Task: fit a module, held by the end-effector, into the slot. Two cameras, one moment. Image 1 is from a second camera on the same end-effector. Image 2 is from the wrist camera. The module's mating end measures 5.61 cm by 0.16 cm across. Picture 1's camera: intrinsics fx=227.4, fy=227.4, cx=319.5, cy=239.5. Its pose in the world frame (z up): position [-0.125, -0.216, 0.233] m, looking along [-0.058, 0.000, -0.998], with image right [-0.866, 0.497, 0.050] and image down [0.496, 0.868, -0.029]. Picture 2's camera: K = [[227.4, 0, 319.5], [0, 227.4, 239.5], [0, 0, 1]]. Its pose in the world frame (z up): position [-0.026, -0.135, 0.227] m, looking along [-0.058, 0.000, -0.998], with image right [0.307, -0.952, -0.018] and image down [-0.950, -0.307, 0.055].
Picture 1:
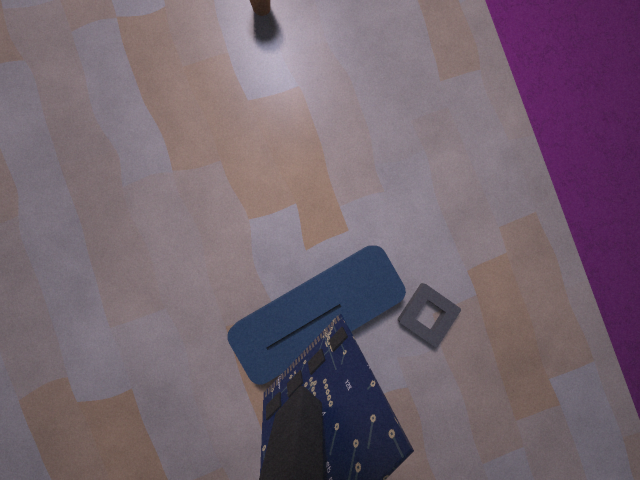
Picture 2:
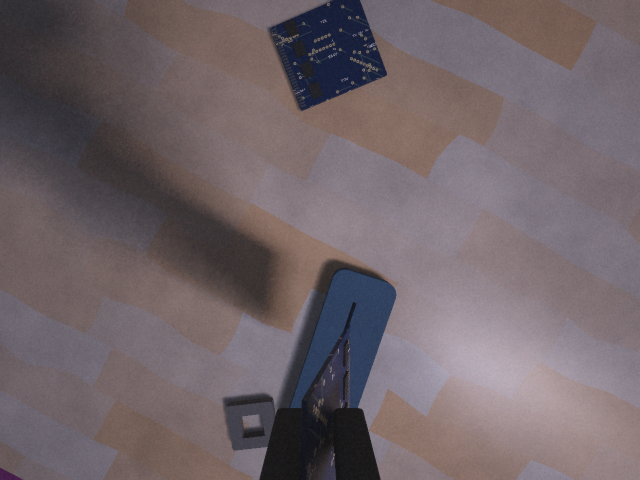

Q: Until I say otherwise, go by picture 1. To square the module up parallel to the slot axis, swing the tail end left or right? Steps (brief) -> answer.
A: Leading end at x=302, y=353
50 mm back along its center line: x=323, y=475
If it were straight, that would be at x=297, y=437
The difference has a component of 28.6 px right
At about 3.48 px/mm, that's 28.6 / 3.48 = 8.2 mm
Its tail end leans asin(8.2 / 50) = 9° that way, so its leading end points left
Answer: Left

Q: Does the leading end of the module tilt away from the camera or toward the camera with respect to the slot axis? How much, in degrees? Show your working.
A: If it were straight, the module would be seen about 25° from end-on
It's seen about 41° from end-on
Its tail end leans 41 - 25 = 16° away from the camera, so its leading end points toward the camera
Answer: Toward, 16°

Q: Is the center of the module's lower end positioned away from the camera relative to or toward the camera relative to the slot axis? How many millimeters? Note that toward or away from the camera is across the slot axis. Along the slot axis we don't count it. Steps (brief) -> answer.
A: Picture 1: leading end at x=302, y=353, slot at x=304, y=327
Picture 2: leading end at x=348, y=381, slot at x=341, y=342
Let g be the gap along the axis, d the offset away from picture 1's camera, and s the offset to the right in picture 1
s ≈ -0.1 mm
In picture 1 it looks 12.5 mm out along the axis: 0.33 g + 0.94 d = 12.5
In picture 2 it looks 18.3 mm out along the axis: 0.46 g - 0.76 d + 0.45 s = 18.3
Solving: g = 39.1 mm, d = -0.4 mm
Answer: Toward, 0.4 mm

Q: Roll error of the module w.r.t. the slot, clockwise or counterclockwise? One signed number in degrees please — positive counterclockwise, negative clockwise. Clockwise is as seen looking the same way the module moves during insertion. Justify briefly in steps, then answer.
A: Across its leading end, its midline runs from x=265, y=392 to x=339, y=314
Matched to the slot, that would run from x=254, y=382 to x=349, y=325
So it's rolled about 18° counterclockwise
Answer: 18
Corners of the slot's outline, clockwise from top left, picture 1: x=266, y=347, x=339, y=303, x=341, y=306, x=267, y=350
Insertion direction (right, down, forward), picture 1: [-0.05, 0.03, 1.00]
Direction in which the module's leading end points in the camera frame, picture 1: [-0.20, -0.24, 0.95]
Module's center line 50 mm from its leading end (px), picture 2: x=316, y=476
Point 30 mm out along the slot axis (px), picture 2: x=345, y=369
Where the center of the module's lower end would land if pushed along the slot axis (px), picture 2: x=342, y=342
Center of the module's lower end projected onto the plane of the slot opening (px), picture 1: x=304, y=326

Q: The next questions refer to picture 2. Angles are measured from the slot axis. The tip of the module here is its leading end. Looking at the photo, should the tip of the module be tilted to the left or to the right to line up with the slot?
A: To the left.

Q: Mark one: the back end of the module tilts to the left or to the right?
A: left
